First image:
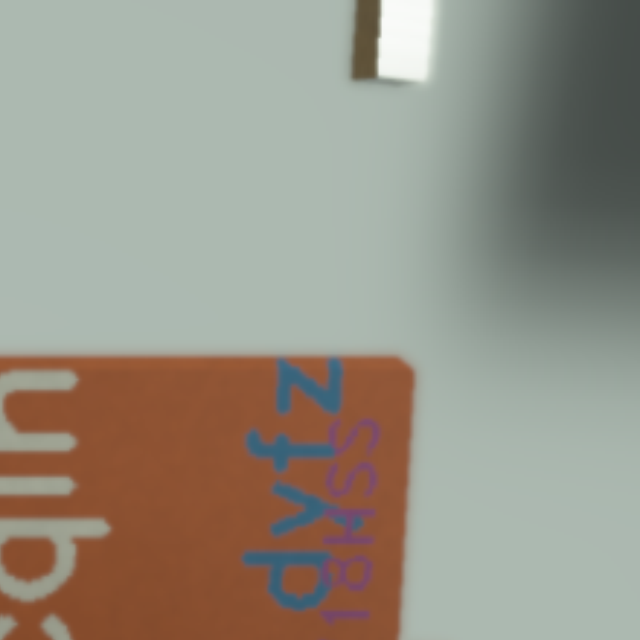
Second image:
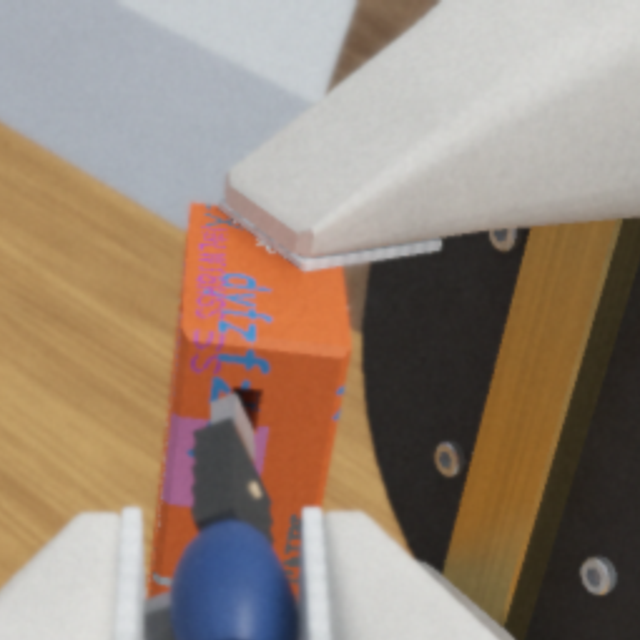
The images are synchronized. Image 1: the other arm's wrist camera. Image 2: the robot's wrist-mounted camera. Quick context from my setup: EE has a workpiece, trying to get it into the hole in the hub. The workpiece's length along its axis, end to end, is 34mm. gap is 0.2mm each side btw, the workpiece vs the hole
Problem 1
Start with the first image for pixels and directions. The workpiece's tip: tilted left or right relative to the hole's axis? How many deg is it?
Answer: left, 1.0°
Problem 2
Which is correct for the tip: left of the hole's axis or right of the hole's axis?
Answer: right
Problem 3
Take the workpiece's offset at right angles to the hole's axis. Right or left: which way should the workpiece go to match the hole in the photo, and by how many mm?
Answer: Left, 7.1 mm
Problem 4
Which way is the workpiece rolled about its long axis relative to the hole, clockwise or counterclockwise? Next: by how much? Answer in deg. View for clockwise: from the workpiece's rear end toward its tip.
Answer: counterclockwise, 30.0°
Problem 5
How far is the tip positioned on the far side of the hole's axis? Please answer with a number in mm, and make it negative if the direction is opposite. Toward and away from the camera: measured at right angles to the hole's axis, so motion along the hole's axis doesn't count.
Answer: 3.8
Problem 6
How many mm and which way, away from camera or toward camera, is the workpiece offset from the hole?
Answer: 3.8 mm away from the camera.
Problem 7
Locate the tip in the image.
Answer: (387, 82)
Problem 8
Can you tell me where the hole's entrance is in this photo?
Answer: (247, 356)
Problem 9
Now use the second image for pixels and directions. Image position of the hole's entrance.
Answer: (244, 410)
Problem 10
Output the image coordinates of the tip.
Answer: (232, 416)
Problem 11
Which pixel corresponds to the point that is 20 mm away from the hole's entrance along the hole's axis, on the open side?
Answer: (244, 530)
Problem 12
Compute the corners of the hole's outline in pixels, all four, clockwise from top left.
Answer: (232, 388), (261, 391), (255, 431), (227, 428)
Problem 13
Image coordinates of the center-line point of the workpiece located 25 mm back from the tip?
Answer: (235, 593)
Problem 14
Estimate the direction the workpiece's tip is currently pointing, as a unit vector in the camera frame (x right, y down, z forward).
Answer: [-0.01, -0.59, 0.80]
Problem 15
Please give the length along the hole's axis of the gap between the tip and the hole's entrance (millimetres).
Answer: 15.4 mm
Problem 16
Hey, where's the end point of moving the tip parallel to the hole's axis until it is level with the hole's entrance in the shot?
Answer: (233, 330)
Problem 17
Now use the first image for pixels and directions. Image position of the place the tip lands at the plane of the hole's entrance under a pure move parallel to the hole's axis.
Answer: (372, 356)
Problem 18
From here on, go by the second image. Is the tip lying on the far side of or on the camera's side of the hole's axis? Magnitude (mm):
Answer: camera's side, 8.0 mm
